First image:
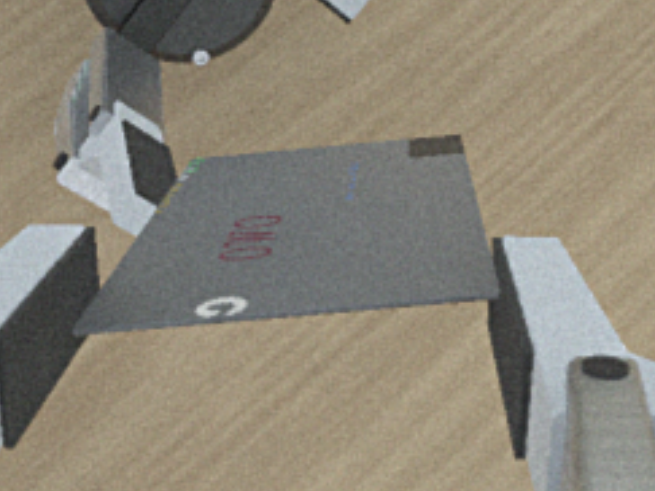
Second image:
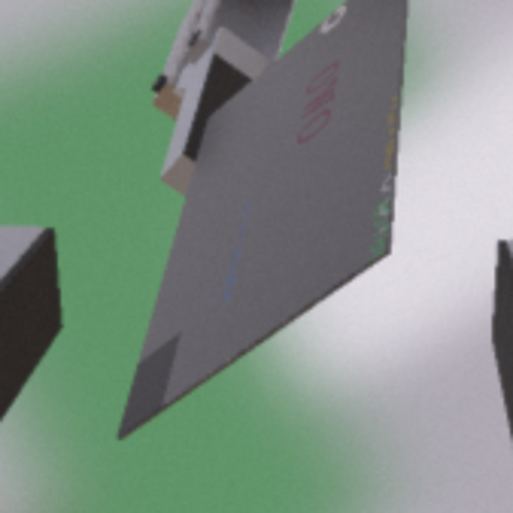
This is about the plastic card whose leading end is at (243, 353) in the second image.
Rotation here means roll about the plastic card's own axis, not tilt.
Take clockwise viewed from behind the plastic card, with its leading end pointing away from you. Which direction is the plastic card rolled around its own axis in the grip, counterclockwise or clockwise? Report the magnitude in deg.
Counterclockwise, 7°
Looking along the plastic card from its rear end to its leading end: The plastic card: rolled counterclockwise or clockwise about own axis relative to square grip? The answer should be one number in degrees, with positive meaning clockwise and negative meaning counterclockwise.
-7
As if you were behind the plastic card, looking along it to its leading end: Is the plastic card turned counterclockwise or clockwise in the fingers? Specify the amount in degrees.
Counterclockwise, 7°
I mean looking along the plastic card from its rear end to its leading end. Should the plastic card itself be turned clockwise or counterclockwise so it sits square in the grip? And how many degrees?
Clockwise, 7°
